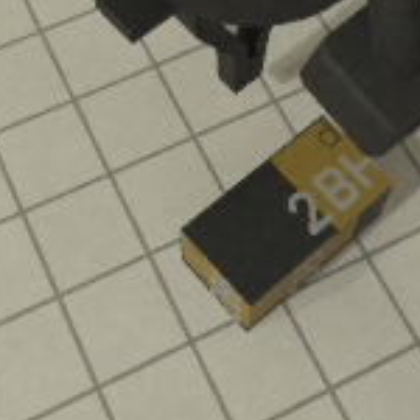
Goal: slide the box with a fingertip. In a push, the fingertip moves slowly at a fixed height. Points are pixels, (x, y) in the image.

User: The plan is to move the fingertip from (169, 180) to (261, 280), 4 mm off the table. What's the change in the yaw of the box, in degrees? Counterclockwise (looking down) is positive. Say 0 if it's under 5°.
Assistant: 38
